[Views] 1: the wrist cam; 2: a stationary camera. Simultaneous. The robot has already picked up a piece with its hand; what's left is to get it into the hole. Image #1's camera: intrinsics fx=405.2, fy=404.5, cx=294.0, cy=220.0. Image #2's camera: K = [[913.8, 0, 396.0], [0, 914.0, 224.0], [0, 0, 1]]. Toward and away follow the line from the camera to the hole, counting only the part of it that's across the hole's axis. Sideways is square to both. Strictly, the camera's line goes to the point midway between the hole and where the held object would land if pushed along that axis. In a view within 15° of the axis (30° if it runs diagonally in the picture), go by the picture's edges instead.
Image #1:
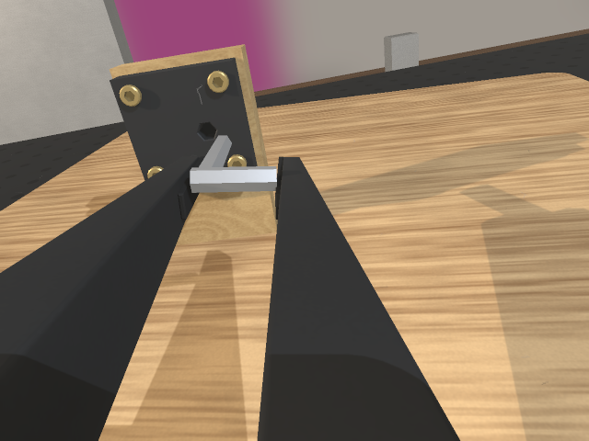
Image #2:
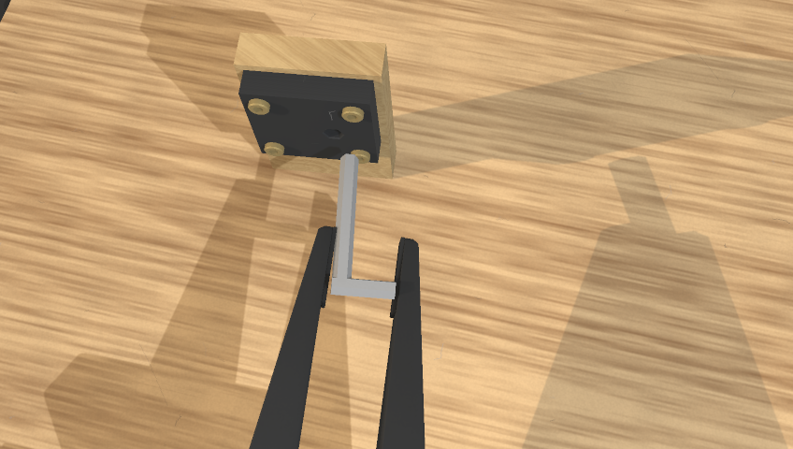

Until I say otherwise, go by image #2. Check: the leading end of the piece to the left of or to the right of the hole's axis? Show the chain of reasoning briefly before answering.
Tip at [349, 157], hole at [333, 134]
Gap along the axis ≈ 6.4 mm
Pushed straight in, it lands at [352, 139]
Its miss has a component of 19.8 px to the right
Scale that way ≈ 3.11 px/mm
Offset = 19.8 / 3.11 = 6.4 mm
=> Right
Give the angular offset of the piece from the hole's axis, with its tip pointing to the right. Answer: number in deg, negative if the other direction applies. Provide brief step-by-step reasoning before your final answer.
Tip at [349, 157]
30 mm back along its center line: [344, 239]
If it were straight, that would be at [336, 244]
The difference has a component of 6.8 px to the right
At about 3.27 px/mm, that's 6.8 / 3.27 = 2.1 mm
Its back end leans asin(2.1 / 30) = 4° that way, so its tip points to the left
=> -4
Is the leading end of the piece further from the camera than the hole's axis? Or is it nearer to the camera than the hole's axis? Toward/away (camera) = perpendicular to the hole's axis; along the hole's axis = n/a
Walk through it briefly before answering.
Image #2: tip at [349, 157], hole at [333, 134]
Image #1: tip at [223, 143], hole at [207, 131]
Let g be the gap along the axis, d the offset away from image #2's camera, and s the offset to the right in image #2
s ≈ 6.4 mm
In image #2 it looks 6.5 mm out along the axis: 0.89 g + 0.46 d - 0.01 s = 6.5
In image #1 it looks 0.1 mm out along the axis: 0.34 g + 0.77 d - 0.55 s = 0.1
Solving: g = 6.4 mm, d = 1.9 mm
=> Further
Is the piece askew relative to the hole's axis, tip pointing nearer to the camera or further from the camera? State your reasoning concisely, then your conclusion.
If it were straight, the piece would be seen about 64° from end-on
It's seen about 56° from end-on
Its back end leans 64 - 56 = 8° nearer to the camera, so its tip points further from the camera
=> Further
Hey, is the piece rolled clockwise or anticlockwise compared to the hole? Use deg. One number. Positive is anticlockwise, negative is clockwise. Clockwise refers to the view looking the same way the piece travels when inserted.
-9
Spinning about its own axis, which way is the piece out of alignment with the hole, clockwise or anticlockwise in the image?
It's out clockwise.
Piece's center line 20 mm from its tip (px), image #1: [216, 155]
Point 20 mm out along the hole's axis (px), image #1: [194, 150]
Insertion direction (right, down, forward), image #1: [0.00, -0.48, 0.88]
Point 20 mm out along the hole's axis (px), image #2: [324, 190]
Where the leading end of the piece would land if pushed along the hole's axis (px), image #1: [226, 137]
